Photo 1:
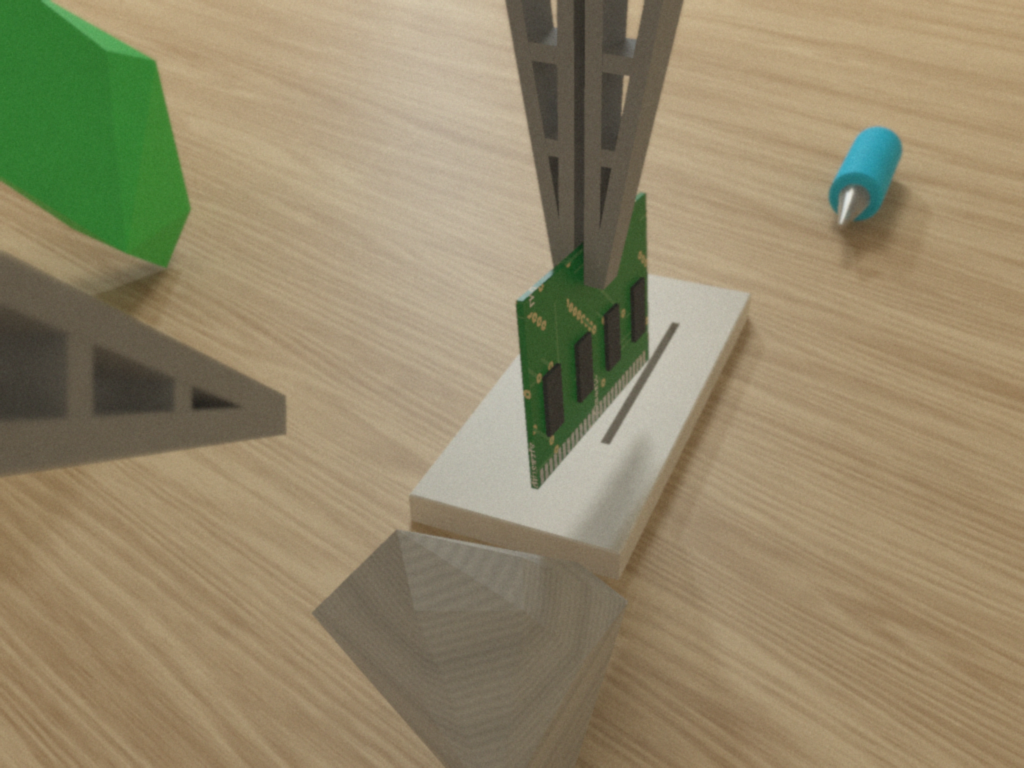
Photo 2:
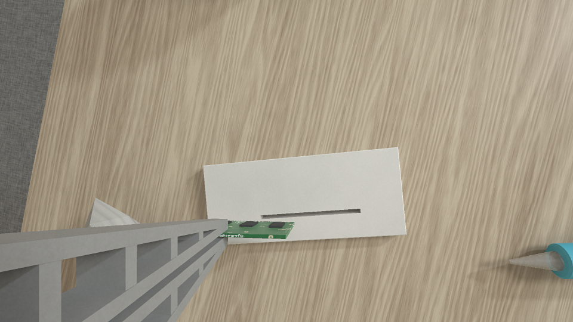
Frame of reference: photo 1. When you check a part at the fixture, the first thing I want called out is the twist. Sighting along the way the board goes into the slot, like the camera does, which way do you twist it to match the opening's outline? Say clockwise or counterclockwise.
counterclockwise
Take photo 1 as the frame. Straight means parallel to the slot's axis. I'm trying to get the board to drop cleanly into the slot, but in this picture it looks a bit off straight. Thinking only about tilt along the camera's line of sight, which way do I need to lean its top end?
Toward the camera
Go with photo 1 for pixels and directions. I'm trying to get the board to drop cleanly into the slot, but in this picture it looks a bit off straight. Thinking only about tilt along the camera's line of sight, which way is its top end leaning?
Away from the camera
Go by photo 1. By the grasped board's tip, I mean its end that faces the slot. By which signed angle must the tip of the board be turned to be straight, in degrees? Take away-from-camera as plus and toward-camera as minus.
+4°
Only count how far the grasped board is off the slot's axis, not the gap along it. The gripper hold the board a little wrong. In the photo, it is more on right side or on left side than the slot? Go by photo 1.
Left side
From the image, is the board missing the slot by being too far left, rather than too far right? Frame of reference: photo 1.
Yes
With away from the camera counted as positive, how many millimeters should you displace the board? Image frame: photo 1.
34 mm
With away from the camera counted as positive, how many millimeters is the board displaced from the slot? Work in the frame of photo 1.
-34 mm
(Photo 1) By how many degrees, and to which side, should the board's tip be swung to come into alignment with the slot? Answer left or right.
4 degrees, left
